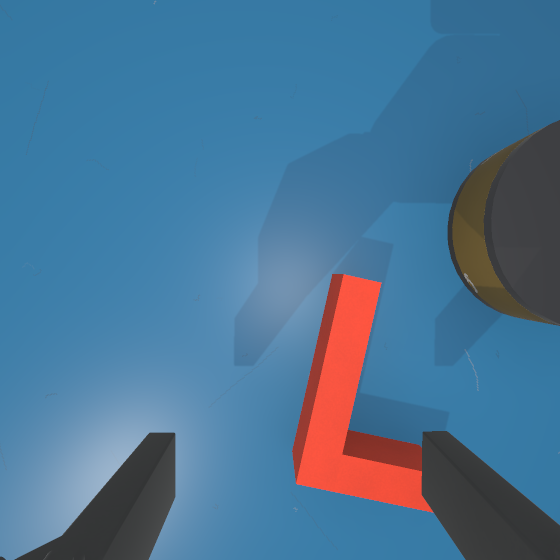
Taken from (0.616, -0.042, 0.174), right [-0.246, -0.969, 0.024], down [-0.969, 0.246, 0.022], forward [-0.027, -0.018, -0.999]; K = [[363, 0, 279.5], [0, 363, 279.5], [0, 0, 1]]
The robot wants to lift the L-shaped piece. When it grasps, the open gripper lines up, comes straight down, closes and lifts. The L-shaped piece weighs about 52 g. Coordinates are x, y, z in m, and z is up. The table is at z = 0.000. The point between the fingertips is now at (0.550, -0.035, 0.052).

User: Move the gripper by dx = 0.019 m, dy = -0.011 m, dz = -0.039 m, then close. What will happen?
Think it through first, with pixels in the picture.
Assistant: Open fingertips: (212, 371) and (400, 371)
Their height above the table: 0.013 m
Way in: clear.
The fingers overlap it by 0.014 m from their tips.
Width at the pads: 0.015 m
Once gripped, the pads press on it head-on.
Weight: about 52 g
Center of mass: (348, 405), 0.017 m horizontally from the middle of where it's gripped
The pads can hold that.
Answer: It's held firmly, and lifts cleanly.

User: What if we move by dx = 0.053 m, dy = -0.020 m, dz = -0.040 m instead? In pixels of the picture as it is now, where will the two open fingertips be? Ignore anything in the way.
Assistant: (212, 292) and (400, 292)

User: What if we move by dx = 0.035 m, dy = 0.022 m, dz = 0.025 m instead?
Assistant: (35, 411) and (351, 409)
